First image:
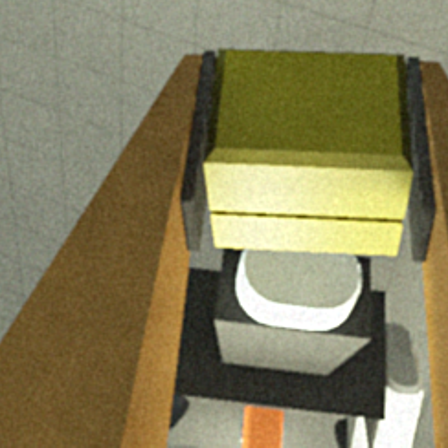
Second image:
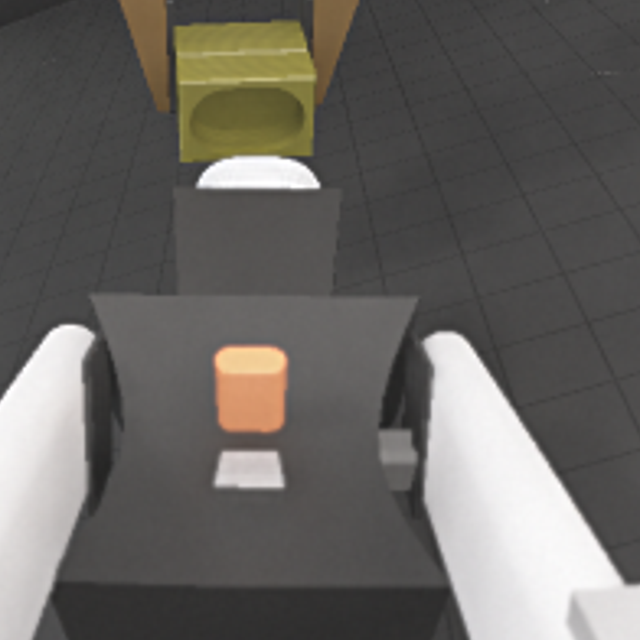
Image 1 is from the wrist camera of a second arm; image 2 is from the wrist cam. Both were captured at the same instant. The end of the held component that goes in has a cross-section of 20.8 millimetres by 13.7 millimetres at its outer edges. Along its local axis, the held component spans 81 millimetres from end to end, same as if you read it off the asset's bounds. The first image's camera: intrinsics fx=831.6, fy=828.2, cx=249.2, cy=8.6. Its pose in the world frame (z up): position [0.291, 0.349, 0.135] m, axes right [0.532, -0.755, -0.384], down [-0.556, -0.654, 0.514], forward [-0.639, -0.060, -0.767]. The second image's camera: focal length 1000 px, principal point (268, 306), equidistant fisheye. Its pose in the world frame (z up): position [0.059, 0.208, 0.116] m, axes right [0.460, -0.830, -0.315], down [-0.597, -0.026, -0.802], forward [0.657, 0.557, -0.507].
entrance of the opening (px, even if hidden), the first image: (306, 194)
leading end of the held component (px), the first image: (301, 269)
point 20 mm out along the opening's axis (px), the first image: (305, 255)
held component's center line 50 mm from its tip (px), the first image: (270, 357)
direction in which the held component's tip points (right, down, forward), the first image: [0.09, -0.63, -0.78]
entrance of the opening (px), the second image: (247, 121)
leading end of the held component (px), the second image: (258, 187)
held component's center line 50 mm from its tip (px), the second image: (252, 425)
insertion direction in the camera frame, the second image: [-0.12, -0.69, 0.71]
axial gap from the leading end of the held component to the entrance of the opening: 23 mm
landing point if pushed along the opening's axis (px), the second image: (245, 115)
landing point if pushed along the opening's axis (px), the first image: (303, 201)
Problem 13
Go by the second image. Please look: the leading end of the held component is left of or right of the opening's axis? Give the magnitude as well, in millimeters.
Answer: 0 mm
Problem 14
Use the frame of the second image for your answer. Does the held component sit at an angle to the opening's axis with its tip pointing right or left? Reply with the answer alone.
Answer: right
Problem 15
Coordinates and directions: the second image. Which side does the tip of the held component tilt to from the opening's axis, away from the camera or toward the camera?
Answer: toward
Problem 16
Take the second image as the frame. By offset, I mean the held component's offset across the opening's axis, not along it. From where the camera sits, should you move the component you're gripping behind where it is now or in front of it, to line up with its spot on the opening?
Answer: Behind
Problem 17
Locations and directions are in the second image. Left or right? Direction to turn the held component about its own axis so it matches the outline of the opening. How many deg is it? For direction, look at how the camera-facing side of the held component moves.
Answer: right, 1°
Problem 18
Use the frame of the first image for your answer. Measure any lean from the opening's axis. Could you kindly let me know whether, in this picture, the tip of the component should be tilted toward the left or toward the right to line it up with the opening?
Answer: The tip should be tilted toward the left.
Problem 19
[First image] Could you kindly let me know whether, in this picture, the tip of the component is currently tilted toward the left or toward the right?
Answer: The tip is tilted toward the right.
